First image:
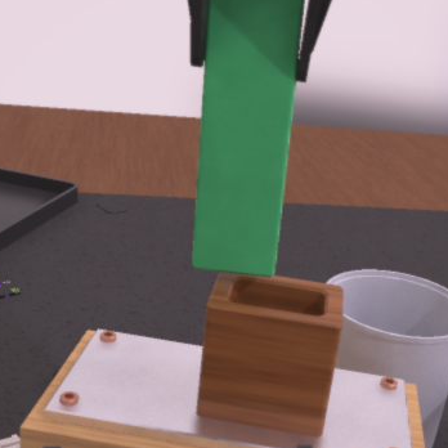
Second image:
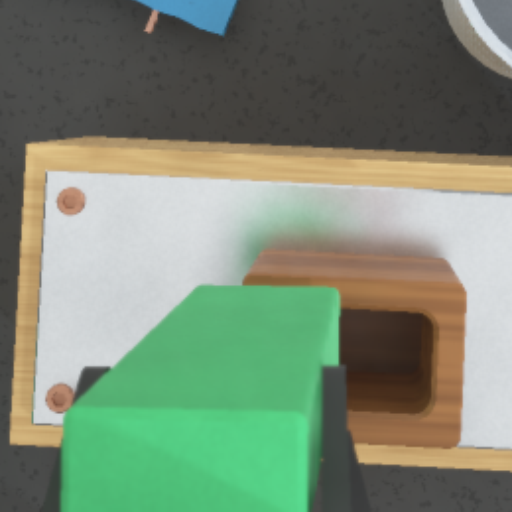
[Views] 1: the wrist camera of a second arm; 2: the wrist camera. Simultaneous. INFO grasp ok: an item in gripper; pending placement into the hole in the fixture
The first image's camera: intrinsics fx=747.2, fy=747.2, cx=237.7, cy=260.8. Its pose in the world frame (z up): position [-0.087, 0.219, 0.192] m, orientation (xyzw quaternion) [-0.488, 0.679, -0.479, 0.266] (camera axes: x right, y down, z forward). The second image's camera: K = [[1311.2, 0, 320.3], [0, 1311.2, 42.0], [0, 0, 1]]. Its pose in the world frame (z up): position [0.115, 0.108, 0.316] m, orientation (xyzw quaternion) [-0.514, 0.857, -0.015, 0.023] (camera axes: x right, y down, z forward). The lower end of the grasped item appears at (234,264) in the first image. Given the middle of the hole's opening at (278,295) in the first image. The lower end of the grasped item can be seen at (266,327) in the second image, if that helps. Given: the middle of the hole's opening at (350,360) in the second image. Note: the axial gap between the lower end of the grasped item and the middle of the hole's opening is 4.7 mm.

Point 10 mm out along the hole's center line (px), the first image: (282,262)
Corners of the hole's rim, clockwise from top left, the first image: (236,276), (326,290), (324,315), (227,300)
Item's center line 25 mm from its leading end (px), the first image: (242,181)
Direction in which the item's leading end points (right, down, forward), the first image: [-0.08, 0.91, 0.40]
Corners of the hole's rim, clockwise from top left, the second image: (272,305), (434,313), (430,416), (267,407)
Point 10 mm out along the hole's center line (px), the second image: (350,373)
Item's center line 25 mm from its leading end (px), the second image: (250,357)
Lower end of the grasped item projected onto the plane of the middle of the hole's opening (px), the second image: (268,322)
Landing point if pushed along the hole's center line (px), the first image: (233,279)
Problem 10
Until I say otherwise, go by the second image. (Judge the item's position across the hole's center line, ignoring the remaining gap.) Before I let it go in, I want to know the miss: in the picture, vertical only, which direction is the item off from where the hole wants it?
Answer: Up
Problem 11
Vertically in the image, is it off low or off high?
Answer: High
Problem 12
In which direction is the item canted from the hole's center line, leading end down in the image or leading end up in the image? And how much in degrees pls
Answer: 0°
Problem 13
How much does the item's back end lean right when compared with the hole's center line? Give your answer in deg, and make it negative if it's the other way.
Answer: -1
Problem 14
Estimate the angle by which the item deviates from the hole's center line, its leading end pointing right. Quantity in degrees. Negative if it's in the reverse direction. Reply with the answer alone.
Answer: 1
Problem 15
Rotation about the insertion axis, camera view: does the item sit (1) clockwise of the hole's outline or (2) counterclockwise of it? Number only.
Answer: 2
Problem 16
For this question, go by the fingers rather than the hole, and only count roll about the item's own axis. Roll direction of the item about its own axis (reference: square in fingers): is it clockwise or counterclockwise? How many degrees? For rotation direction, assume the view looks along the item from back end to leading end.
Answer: 1° clockwise
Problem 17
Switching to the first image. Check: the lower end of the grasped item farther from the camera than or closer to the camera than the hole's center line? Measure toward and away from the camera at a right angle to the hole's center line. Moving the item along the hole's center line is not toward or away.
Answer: Farther
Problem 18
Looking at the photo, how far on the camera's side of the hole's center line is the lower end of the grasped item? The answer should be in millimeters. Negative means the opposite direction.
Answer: -6.4
